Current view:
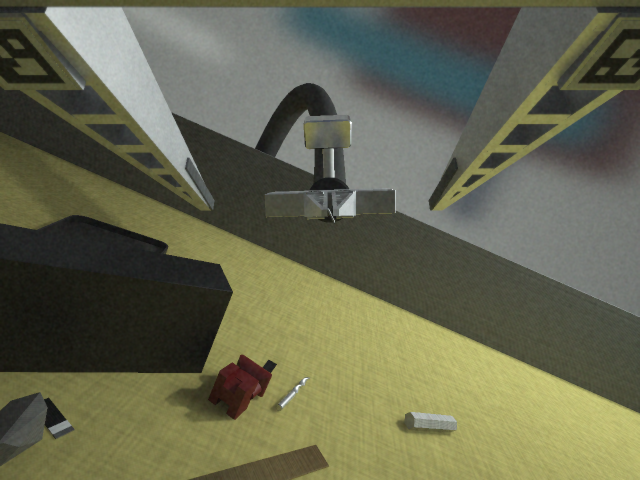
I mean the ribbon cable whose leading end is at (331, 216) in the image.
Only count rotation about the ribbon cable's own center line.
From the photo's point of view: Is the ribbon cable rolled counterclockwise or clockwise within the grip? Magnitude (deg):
counterclockwise, 23°

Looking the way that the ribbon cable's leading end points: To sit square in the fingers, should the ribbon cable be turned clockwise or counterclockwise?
counterclockwise

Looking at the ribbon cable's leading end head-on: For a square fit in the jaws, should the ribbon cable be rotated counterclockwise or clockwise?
clockwise

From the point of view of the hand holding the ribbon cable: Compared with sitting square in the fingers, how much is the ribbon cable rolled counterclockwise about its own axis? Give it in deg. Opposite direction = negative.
-23
